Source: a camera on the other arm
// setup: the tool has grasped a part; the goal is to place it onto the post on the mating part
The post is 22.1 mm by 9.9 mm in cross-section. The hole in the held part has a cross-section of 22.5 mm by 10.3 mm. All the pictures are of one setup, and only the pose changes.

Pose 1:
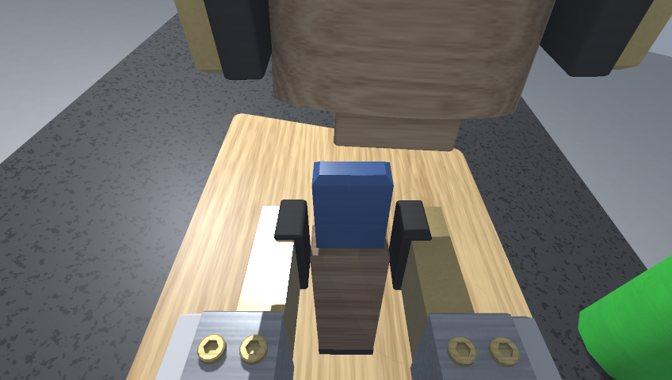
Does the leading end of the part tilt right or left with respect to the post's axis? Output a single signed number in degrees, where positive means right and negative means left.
-2
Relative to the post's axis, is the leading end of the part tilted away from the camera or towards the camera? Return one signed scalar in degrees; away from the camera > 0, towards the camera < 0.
-10
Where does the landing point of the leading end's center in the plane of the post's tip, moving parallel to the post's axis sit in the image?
(385, 167)
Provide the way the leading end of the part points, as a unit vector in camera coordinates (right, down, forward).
[-0.05, 0.83, 0.56]
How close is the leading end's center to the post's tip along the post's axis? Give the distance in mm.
11 mm

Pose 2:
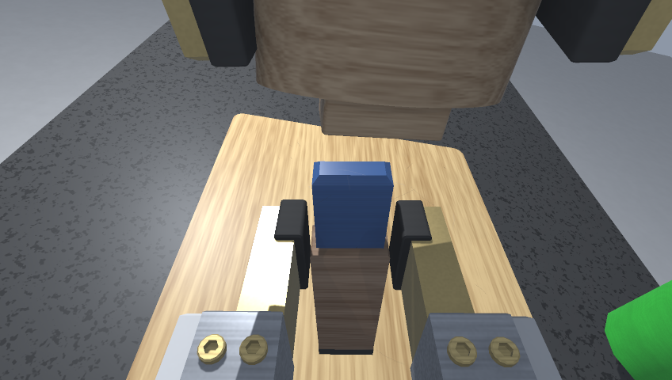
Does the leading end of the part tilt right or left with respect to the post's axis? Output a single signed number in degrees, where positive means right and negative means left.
-5
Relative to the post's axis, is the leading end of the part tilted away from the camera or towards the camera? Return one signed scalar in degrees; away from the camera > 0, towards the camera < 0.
-9
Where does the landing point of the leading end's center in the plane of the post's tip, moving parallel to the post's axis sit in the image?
(373, 167)
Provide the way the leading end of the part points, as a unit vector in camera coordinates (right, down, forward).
[-0.10, 0.81, 0.58]
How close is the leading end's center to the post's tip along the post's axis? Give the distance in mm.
14 mm

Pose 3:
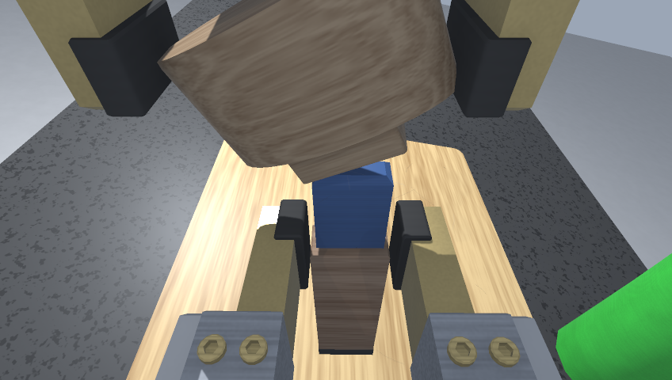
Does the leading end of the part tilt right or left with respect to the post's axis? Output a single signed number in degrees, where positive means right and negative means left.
26
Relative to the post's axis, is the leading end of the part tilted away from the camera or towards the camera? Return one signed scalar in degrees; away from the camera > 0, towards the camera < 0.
3
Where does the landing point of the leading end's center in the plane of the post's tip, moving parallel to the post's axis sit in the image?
(352, 168)
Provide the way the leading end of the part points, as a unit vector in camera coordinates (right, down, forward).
[0.44, 0.64, 0.63]
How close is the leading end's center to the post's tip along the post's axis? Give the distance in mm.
7 mm

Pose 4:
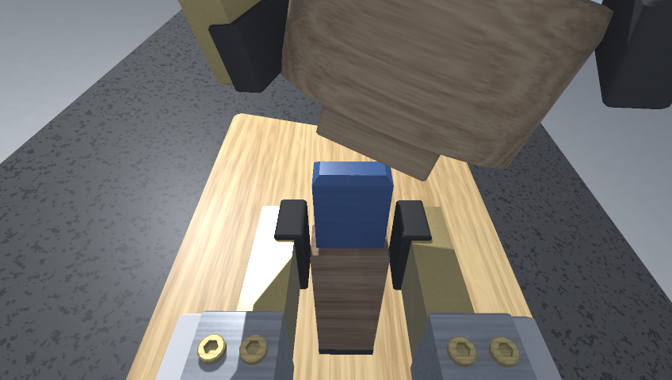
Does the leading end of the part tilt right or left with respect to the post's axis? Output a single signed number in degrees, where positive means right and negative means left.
-14
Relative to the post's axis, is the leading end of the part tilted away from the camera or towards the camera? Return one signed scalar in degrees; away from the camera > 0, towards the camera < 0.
-4
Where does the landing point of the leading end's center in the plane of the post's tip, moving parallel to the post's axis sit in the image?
(374, 173)
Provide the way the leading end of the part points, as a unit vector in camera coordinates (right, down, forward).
[-0.24, 0.72, 0.65]
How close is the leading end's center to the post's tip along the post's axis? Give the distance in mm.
10 mm

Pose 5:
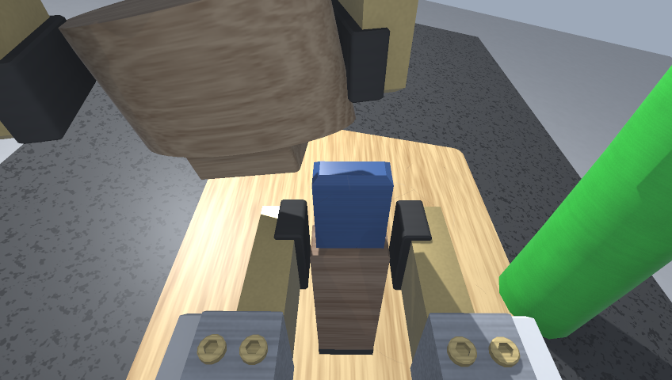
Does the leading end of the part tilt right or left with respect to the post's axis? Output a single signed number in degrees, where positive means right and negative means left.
12
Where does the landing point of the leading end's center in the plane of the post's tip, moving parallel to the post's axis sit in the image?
(258, 165)
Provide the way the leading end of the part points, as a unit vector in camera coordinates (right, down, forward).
[0.22, 0.70, 0.68]
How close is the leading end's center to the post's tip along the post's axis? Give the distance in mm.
3 mm

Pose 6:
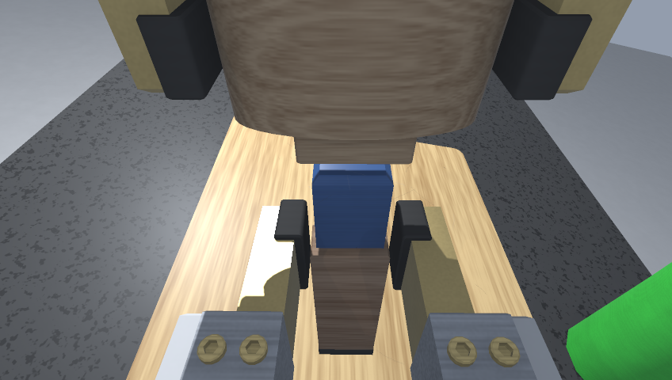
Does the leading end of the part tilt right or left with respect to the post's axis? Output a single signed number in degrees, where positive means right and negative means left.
0
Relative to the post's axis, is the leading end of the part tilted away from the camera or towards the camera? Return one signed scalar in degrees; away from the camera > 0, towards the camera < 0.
0
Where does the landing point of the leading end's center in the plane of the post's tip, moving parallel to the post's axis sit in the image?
(352, 168)
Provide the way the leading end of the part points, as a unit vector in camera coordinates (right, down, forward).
[0.00, 0.72, 0.69]
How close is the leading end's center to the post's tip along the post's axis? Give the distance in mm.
8 mm

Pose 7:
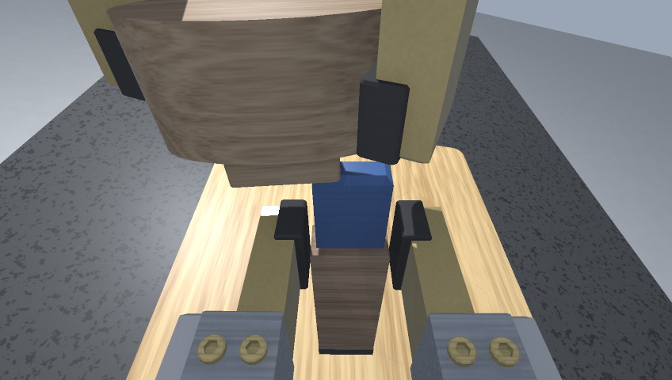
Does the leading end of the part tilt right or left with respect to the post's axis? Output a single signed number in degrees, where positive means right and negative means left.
1
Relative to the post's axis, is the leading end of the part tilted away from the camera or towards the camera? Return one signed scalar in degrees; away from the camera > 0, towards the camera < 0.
-1
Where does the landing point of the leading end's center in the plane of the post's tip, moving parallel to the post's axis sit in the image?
(287, 168)
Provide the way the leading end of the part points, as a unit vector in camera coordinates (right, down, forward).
[0.02, 0.73, 0.69]
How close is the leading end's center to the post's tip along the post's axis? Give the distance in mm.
1 mm
